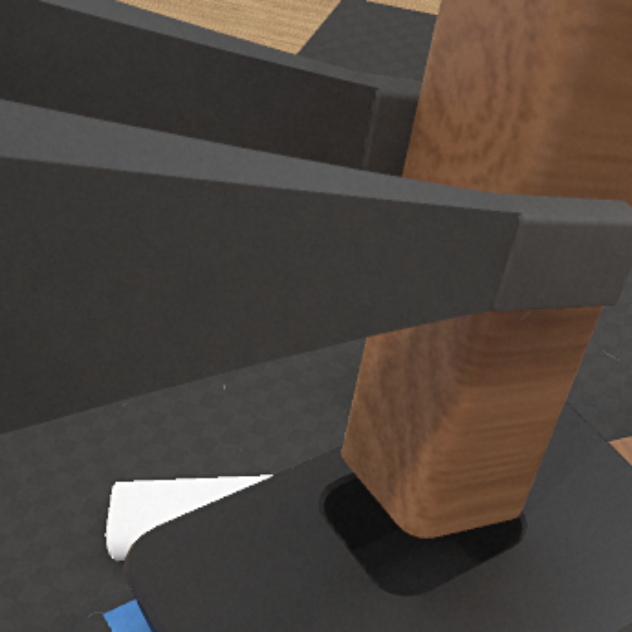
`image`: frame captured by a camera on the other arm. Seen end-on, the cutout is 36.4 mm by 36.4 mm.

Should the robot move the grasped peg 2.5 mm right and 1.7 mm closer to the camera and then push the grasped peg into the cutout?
No. That move goes the wrong way. Tilt the grasped peg's upper end 16° left and 10° closer to the camera, pivoting on its tip. Move the grasped peg 2.5 mm left and 1.7 mm closer to the camera. Then slide it straight in.
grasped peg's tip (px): [433, 481]
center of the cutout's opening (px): [423, 513]
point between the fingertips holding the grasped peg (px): [549, 195]
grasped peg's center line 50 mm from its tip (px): [499, 265]
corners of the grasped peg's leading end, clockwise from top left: [332, 446], [450, 428], [530, 514], [412, 542]
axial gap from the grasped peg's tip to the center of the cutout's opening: 8.4 mm
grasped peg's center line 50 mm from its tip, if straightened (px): [424, 279]
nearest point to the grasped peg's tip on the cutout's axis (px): [421, 487]
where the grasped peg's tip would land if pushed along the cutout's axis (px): [434, 507]
